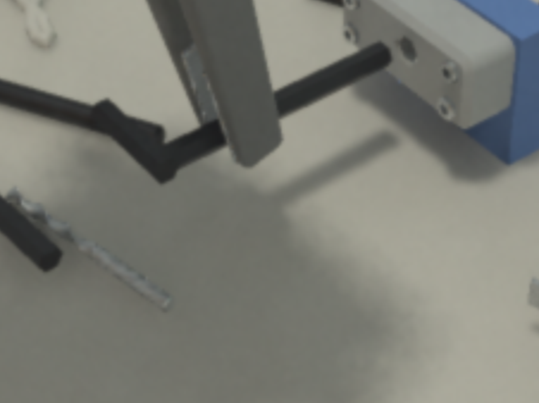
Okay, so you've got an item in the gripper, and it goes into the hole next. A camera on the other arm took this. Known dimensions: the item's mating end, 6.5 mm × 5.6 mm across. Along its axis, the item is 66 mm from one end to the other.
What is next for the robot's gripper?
Move the item 1 mm toward the bottom of the picture and 4 mm toward the viewer. Then push it straight in.
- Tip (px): (384, 53)
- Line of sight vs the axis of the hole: 57.5 degrees
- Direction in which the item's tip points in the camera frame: [0.76, -0.30, 0.58]
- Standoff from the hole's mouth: 3 mm
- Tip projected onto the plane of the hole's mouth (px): (395, 48)
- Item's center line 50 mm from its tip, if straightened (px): (204, 135)
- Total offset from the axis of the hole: 4 mm
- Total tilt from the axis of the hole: 2.3 degrees
